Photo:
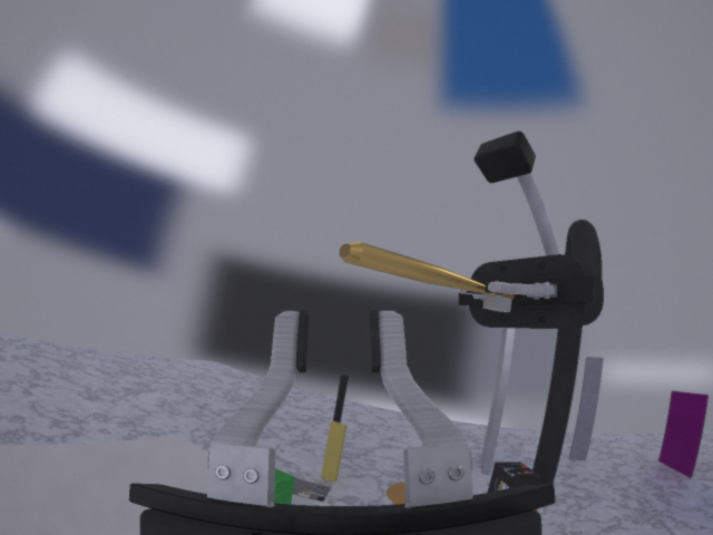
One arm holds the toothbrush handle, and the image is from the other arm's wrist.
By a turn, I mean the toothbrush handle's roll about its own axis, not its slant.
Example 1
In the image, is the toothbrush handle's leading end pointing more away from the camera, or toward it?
Toward

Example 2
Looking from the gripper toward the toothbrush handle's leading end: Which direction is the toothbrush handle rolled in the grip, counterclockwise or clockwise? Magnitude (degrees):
4.4° counterclockwise

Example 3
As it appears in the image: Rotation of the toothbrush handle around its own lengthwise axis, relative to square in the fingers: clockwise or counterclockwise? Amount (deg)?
4.4° clockwise

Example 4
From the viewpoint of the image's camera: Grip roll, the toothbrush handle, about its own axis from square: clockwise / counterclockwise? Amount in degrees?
4.4° clockwise
